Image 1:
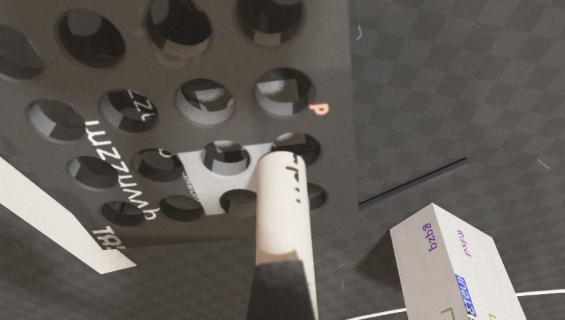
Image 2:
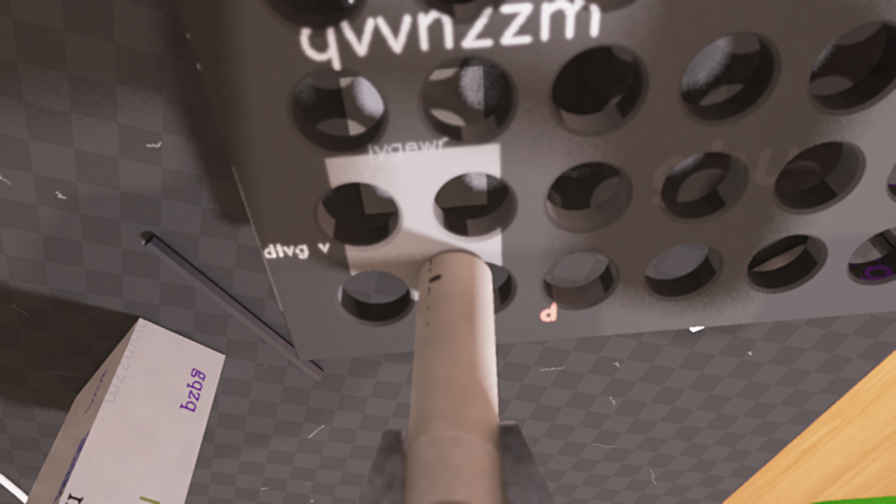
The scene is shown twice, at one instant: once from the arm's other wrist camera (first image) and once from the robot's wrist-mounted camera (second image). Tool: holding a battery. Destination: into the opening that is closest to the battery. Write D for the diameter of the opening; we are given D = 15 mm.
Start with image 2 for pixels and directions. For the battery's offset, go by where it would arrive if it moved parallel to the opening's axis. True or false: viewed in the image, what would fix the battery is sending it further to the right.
True
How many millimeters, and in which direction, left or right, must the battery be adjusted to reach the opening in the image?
4.1 mm, right
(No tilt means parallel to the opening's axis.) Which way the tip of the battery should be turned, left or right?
It should be turned to the left.
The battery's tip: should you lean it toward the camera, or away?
away
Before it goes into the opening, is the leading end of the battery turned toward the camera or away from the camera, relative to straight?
toward
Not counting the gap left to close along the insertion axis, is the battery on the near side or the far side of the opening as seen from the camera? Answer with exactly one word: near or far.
near
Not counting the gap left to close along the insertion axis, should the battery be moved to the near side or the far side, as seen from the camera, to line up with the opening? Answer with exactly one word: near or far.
far
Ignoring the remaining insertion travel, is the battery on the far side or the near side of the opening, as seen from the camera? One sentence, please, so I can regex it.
It is on the near side.
